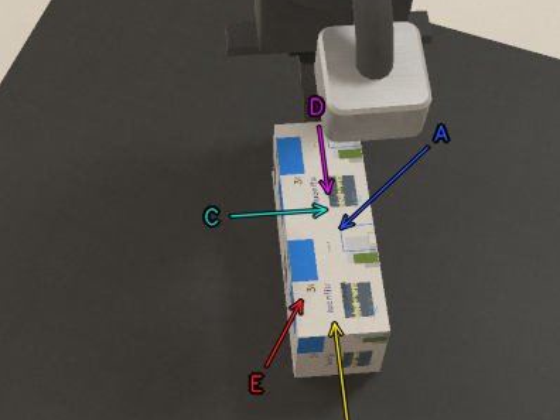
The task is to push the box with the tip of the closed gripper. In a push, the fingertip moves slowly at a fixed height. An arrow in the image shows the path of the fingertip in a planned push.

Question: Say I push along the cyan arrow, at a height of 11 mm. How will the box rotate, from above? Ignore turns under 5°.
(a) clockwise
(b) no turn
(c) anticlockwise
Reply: a

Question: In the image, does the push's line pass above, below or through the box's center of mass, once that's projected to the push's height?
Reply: Above it

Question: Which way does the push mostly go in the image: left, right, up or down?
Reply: right

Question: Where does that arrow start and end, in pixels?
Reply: From (230, 216) to (325, 209)
